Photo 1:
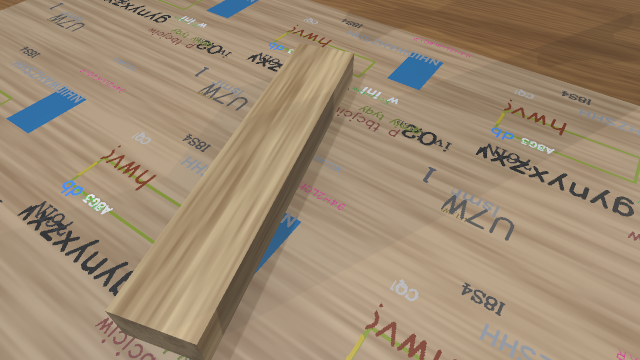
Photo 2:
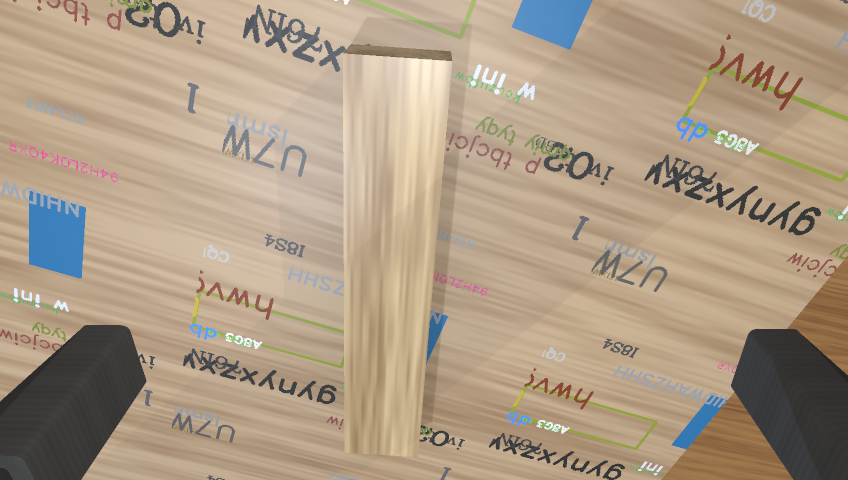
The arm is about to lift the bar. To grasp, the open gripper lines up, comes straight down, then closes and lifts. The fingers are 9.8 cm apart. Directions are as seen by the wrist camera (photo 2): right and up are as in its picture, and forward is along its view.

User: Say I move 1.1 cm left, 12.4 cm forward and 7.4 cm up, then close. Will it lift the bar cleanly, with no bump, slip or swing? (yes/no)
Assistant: yes
